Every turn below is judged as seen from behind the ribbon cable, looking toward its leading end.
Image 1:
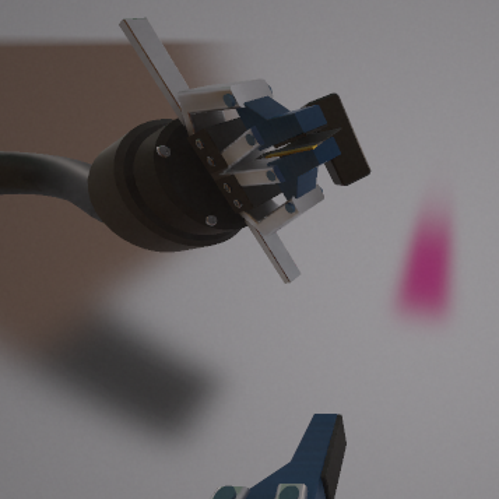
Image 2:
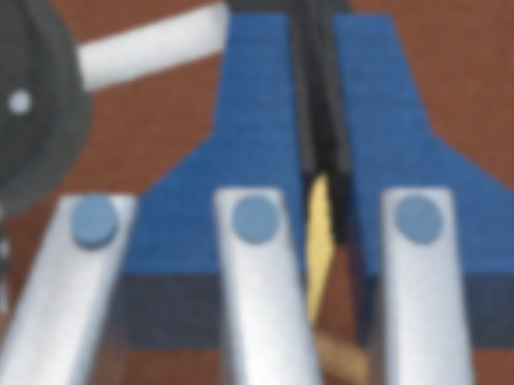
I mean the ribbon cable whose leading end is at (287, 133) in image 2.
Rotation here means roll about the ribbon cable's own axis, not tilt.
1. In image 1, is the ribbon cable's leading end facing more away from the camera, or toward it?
toward
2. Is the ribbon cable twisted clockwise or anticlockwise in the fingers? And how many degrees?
anticlockwise, 9°
